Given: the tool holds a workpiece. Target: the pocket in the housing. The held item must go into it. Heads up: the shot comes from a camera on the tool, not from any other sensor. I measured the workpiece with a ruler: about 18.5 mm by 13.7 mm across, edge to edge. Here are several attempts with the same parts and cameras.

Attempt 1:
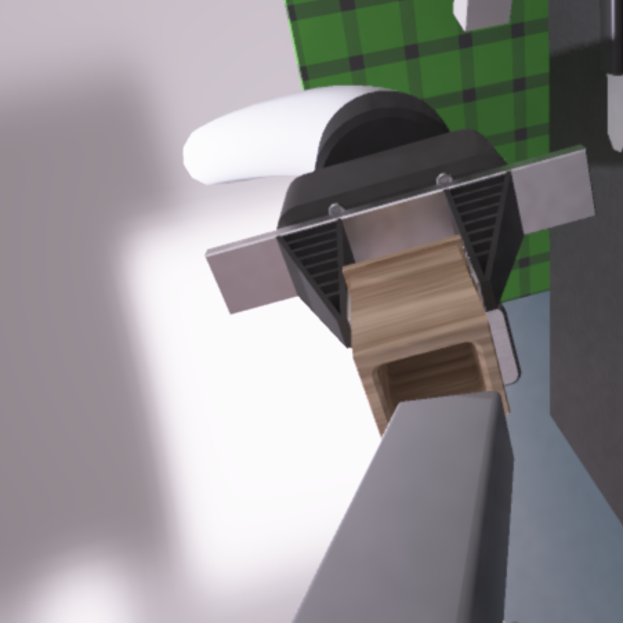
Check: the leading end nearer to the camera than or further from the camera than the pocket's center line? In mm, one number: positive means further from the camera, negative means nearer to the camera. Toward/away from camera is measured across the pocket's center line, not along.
0.0
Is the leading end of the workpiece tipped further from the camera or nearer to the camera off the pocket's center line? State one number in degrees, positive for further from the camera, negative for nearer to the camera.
+16
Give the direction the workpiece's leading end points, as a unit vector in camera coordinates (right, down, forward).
[0.22, -0.19, 0.96]

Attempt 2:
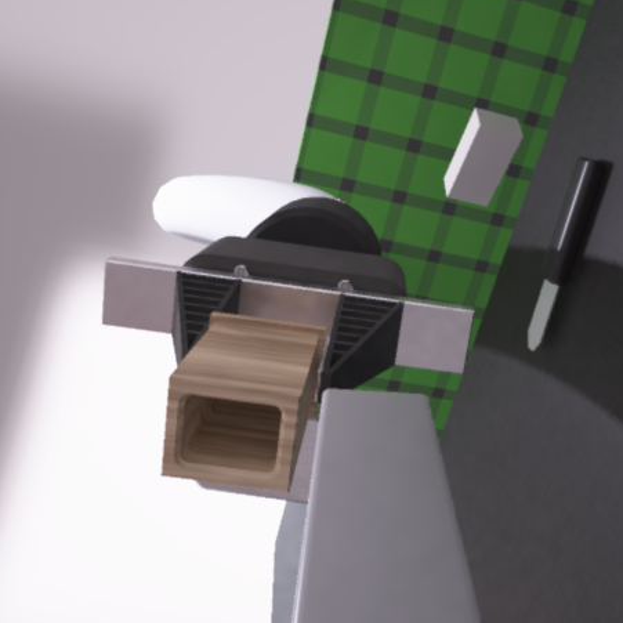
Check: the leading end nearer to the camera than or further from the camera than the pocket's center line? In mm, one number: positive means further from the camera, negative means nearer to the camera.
-17.8
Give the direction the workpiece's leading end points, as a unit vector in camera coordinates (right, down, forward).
[-0.04, -0.20, 0.98]

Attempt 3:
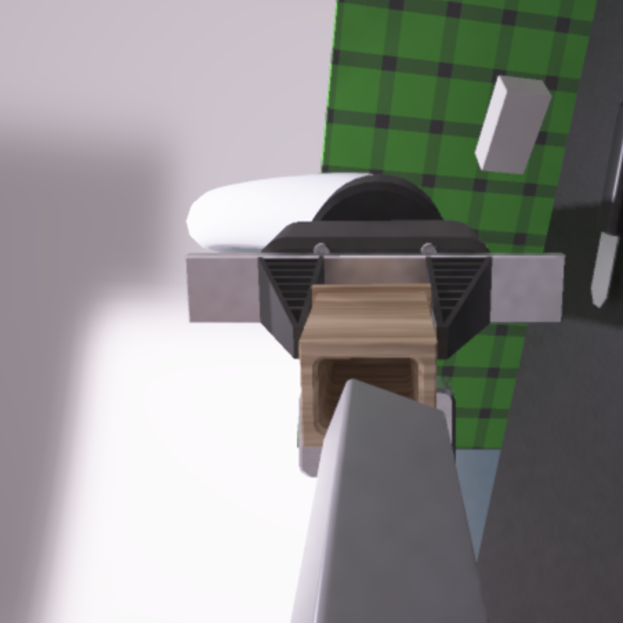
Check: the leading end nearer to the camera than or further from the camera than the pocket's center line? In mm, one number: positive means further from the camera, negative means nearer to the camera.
+0.1
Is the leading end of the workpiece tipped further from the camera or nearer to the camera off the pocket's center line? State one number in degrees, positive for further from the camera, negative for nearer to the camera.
0
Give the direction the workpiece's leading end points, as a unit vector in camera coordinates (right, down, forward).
[0.00, -0.19, 0.98]
